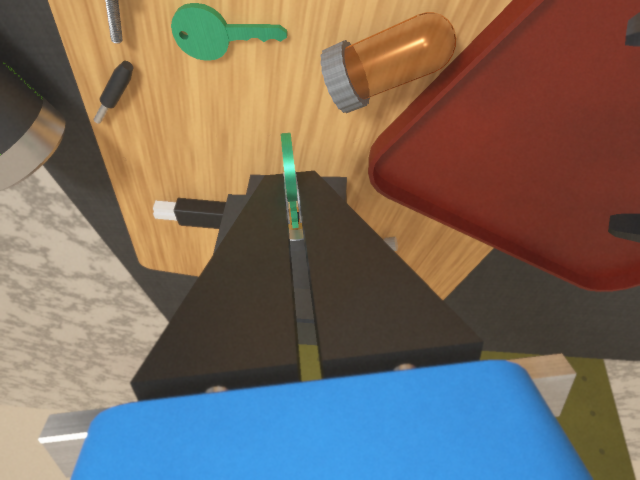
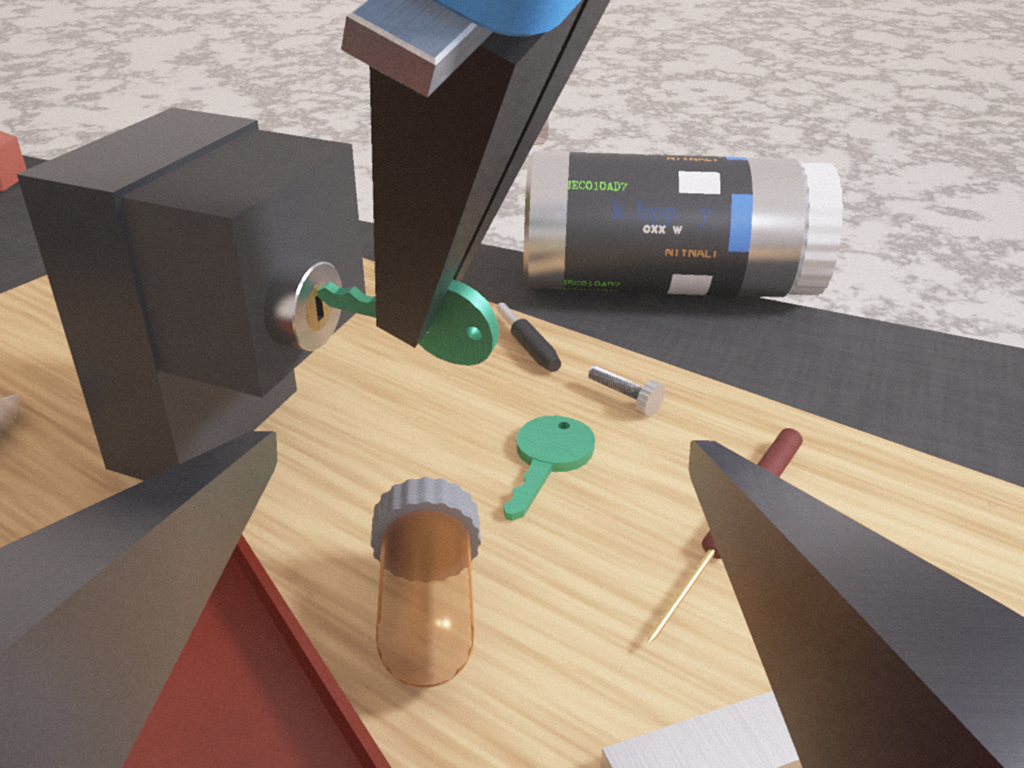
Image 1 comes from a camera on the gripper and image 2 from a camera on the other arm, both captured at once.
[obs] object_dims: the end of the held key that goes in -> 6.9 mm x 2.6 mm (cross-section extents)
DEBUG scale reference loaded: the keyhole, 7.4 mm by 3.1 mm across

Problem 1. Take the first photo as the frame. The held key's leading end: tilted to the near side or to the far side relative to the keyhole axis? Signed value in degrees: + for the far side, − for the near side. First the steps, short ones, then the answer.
If it were straight, the held key would be seen about 36° from end-on
It's seen about 35° from end-on
Its tail end leans 36 - 35 = 1° to the near side, so its leading end points to the far side
=> 1
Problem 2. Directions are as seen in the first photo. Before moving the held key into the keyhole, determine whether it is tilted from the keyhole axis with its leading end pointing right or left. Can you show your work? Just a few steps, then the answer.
Leading end at (295, 226)
30 mm back along its center line: (290, 181)
If it were straight, that would be at (287, 181)
The difference has a component of 3.0 px right
At about 2.6 px/mm, that's 3.0 / 2.6 = 1.2 mm
Its tail end leans asin(1.2 / 30) = 2° that way, so its leading end points left
=> left
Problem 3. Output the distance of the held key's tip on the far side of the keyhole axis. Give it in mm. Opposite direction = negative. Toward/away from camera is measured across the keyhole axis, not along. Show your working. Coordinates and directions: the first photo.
The first photo: leading end at (295, 226), keyhole at (295, 218)
The second photo: leading end at (320, 291), keyhole at (319, 307)
Let g be the gap along the axis, d the offset away from the first photo's camera, and s the offset to the right in the first photo
s ≈ -0.8 mm
In the first photo it looks -3.4 mm out along the axis: 0.6 g + 0.8 d = -3.4
In the second photo it looks -0.7 mm out along the axis: 0.86 g + 0.38 d - 0.34 s = -0.7
Solving: g = 1.1 mm, d = -5.1 mm
=> -5.1
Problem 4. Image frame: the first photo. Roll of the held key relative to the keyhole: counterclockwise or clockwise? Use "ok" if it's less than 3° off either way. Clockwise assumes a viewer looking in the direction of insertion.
counterclockwise
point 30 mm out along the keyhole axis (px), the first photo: (288, 173)
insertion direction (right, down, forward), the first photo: [0.06, 0.55, 0.83]
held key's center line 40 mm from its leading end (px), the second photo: (458, 324)
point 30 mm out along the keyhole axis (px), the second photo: (422, 329)
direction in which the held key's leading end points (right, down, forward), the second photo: [-0.91, -0.24, 0.34]
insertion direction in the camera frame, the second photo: [-0.93, -0.21, 0.31]
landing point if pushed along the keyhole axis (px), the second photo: (316, 290)
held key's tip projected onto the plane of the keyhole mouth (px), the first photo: (295, 227)
